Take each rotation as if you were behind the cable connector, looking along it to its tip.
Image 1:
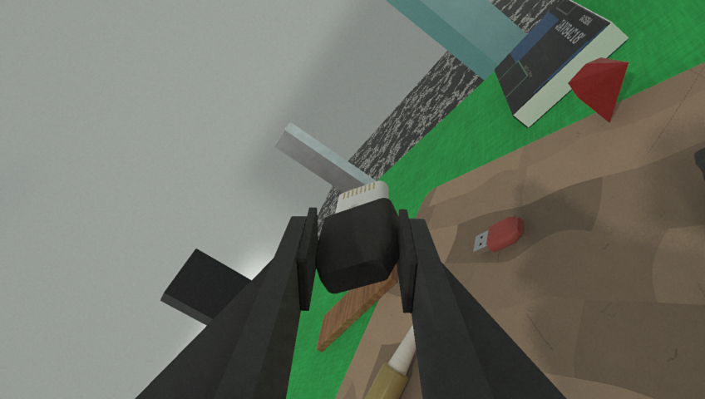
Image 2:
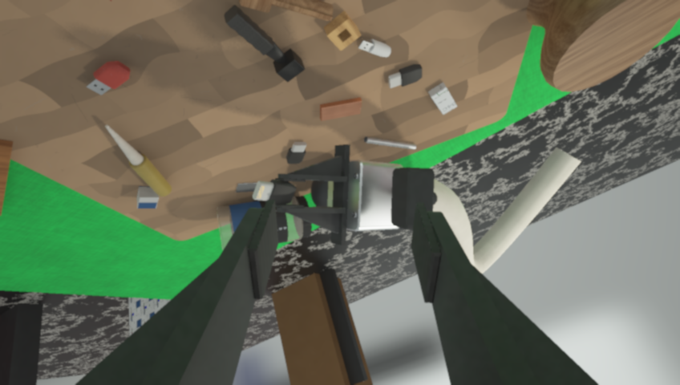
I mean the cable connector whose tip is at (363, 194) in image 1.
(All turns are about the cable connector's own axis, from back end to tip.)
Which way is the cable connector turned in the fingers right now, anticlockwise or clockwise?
anticlockwise

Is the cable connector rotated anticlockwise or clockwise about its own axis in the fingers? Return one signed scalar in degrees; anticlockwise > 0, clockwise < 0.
25.6
